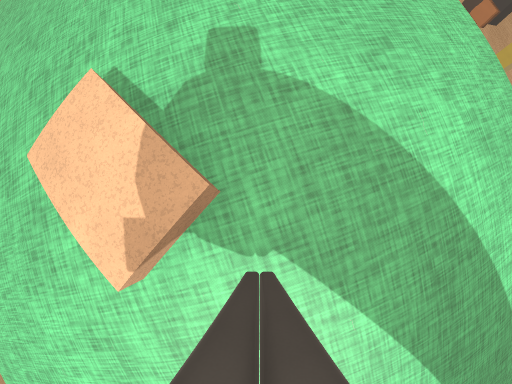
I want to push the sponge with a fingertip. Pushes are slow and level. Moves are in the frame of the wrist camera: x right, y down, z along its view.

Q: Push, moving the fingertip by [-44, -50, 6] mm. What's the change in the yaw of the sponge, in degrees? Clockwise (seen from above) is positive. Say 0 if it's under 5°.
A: -14
